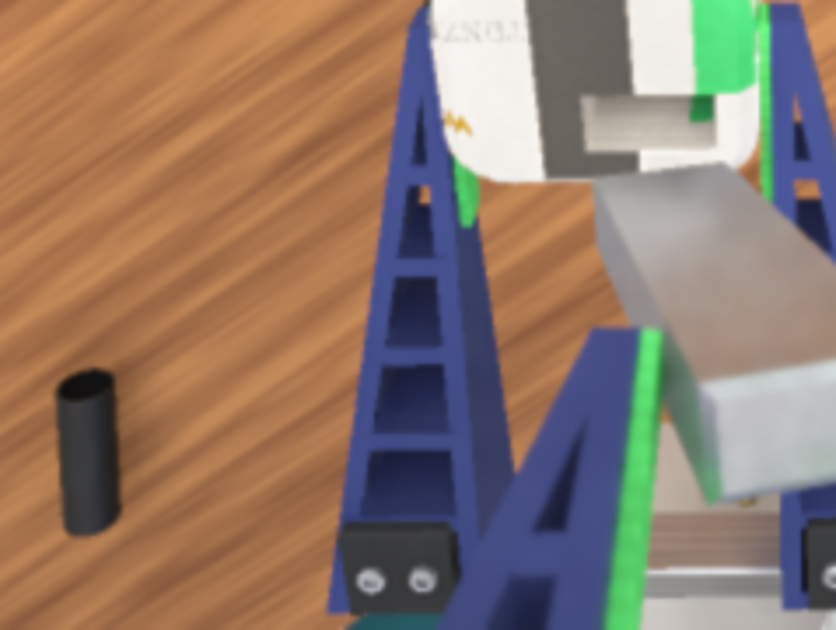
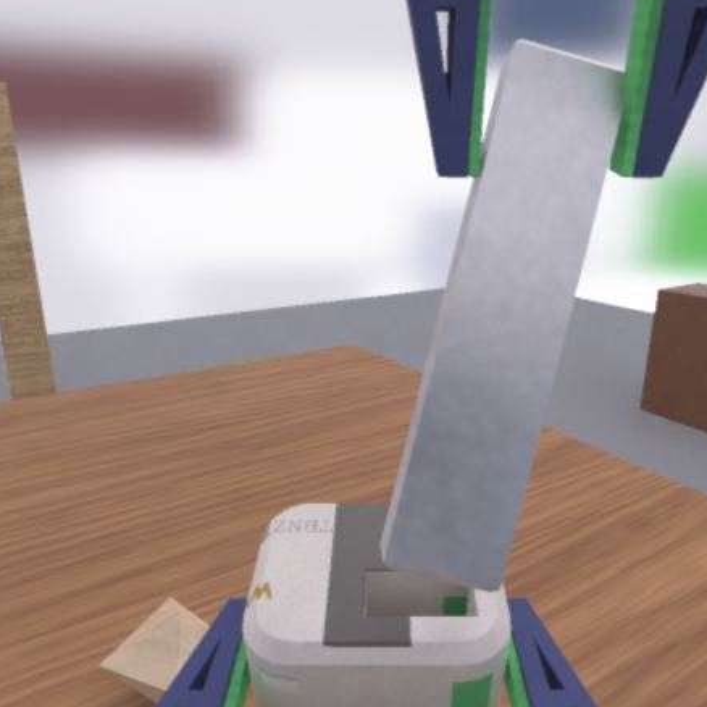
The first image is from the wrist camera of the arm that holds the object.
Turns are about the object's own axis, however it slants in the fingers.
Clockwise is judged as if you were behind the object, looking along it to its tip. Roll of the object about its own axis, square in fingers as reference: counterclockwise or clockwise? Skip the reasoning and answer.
counterclockwise
